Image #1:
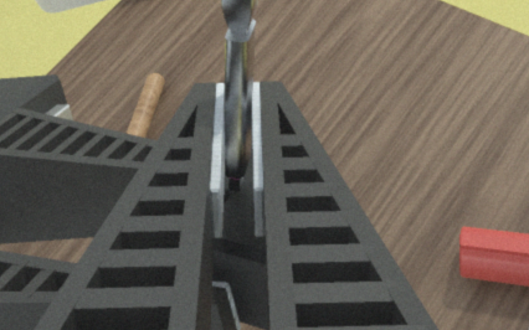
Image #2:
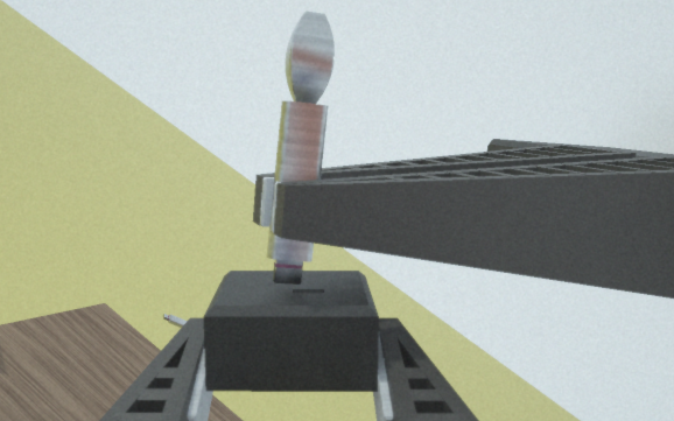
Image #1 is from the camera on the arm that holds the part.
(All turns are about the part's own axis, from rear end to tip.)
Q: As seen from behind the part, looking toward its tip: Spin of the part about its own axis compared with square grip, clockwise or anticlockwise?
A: Clockwise
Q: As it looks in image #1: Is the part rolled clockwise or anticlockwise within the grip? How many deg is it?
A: Clockwise, 11 deg
